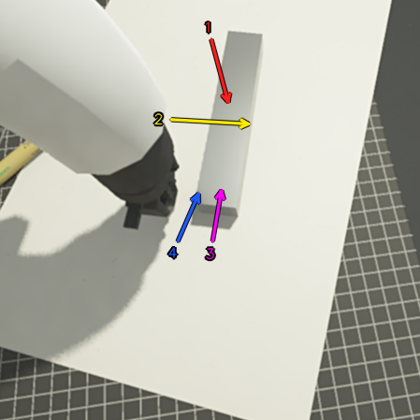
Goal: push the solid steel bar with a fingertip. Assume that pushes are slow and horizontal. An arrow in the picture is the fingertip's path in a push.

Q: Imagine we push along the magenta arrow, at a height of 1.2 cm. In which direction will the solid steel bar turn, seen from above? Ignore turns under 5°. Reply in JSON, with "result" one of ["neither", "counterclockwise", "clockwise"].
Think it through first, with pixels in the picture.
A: The push goes from (212, 240) to (221, 190).
In the picture, it goes mostly up.
The center of mass is at (232, 118).
The push's line passes through the center of mass.
Pushing up, through the center of mass, slides it with almost no turn.
Answer: {"result": "neither"}
